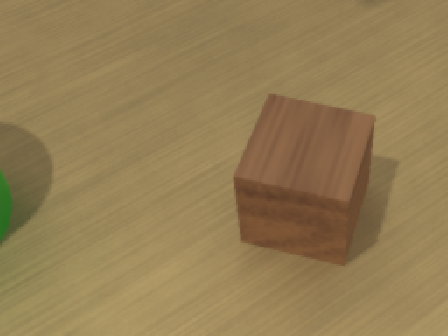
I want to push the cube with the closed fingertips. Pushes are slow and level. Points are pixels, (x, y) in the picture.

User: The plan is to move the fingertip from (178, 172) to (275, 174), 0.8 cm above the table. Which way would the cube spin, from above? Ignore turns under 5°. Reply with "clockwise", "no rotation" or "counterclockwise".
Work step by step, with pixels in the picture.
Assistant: In the picture, it goes mostly right.
The center of mass is at (306, 179). Projected to the push's height, it's at (306, 194).
The push's line passes above the center of mass.
Pushing right, above the center of mass, turns it clockwise.
Answer: clockwise
